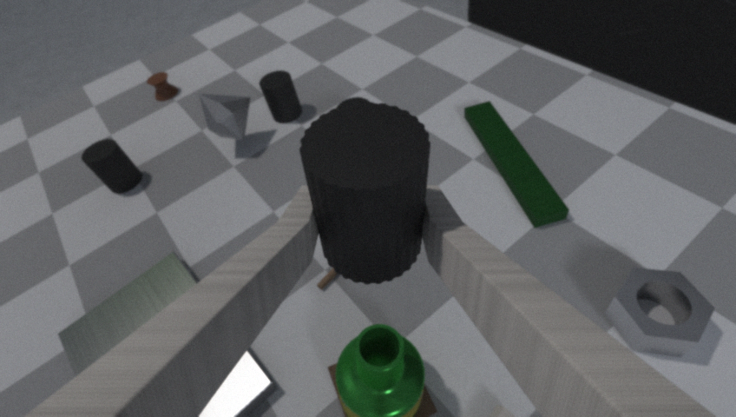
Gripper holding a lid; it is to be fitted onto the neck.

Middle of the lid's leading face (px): (371, 240)
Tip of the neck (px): (379, 346)
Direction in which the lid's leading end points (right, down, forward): [0.04, 0.64, 0.77]
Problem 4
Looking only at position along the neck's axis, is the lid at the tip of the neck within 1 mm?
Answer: No
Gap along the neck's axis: 68 mm
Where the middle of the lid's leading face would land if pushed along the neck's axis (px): (376, 357)
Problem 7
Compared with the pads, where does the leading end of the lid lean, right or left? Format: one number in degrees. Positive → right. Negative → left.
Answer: 2
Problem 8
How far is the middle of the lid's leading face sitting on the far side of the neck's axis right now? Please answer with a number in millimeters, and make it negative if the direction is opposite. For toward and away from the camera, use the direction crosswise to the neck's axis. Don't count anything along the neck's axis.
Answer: -4
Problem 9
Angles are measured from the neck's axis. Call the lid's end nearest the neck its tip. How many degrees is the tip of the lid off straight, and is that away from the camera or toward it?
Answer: 3°, away from the camera
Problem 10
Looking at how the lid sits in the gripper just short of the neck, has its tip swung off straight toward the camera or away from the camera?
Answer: Its tip has swung 3° away from the camera.
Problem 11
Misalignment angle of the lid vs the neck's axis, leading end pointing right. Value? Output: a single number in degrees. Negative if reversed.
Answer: 1
